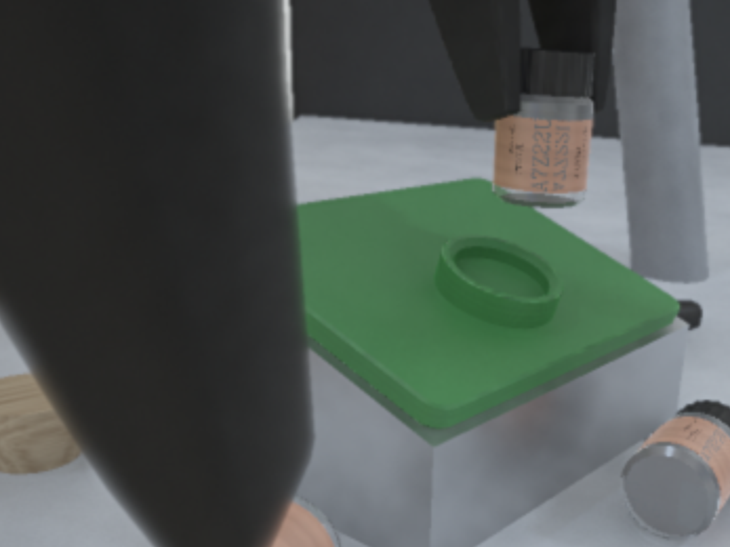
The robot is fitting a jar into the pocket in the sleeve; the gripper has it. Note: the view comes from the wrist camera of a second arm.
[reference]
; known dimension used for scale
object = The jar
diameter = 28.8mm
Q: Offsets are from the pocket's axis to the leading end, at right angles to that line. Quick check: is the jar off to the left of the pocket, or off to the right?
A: It's off to the right.

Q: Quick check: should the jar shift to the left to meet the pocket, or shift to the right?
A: It should shift to the left.

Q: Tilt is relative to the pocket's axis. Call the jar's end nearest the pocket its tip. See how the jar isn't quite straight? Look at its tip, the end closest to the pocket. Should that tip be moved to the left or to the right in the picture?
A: Left

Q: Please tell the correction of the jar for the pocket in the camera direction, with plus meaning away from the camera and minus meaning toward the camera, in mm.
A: -17.0 mm

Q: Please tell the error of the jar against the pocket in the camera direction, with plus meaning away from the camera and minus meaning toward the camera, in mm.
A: +17.0 mm

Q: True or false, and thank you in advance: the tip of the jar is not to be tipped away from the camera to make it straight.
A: False
